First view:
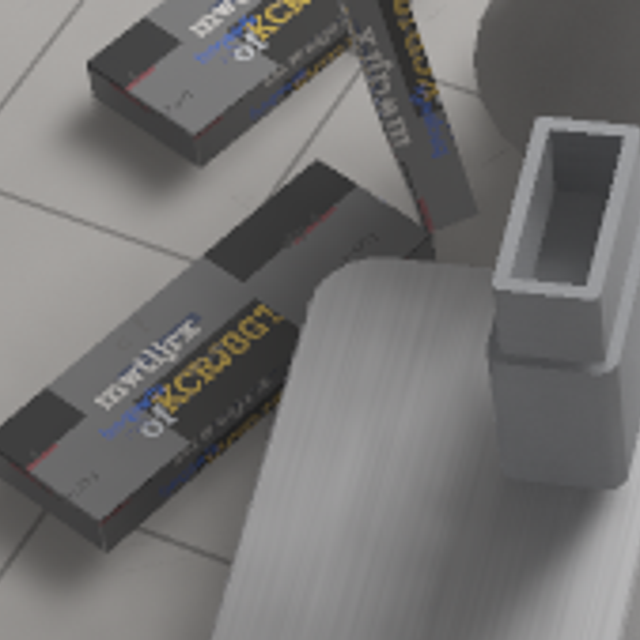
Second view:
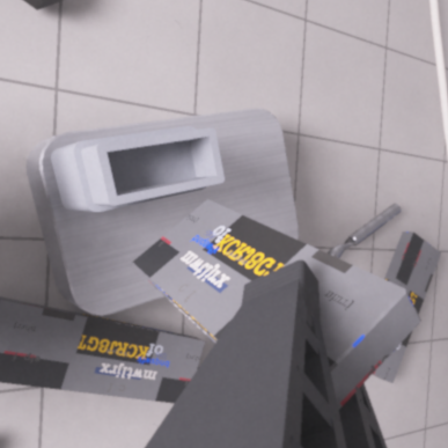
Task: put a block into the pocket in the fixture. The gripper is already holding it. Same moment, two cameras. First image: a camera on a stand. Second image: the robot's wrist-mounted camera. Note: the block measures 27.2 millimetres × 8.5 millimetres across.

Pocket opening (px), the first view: (567, 206)
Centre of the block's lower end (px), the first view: (430, 172)
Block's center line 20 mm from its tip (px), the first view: (396, 71)
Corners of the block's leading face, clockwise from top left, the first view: (385, 129), (432, 112), (476, 215), (428, 233)
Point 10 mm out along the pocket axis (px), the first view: (563, 161)
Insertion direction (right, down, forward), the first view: [0.05, 0.54, 0.84]
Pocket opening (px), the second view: (165, 164)
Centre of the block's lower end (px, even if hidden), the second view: (178, 240)
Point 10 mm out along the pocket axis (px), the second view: (180, 162)
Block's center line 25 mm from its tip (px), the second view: (217, 265)
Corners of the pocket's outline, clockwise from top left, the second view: (106, 151), (209, 136), (216, 175), (116, 196)
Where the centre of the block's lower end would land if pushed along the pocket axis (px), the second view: (175, 239)
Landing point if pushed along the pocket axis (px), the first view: (432, 183)
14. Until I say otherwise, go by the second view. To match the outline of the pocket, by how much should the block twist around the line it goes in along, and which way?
Clockwise, 28.2°.
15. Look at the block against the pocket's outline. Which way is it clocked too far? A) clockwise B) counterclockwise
B
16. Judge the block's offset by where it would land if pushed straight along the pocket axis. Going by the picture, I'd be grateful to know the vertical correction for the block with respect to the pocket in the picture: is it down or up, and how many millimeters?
Up, 21 mm
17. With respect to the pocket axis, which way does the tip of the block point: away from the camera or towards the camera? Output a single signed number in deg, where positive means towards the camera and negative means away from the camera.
-1.6
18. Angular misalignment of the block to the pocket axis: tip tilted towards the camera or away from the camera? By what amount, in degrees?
1.6 degrees away
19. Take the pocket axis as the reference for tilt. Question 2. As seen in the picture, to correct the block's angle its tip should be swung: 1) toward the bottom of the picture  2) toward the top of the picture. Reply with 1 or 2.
1
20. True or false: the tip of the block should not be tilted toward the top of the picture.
True
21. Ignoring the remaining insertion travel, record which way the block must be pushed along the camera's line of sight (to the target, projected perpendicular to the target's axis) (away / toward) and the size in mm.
Toward, 3 mm
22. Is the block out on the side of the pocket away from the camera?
Yes
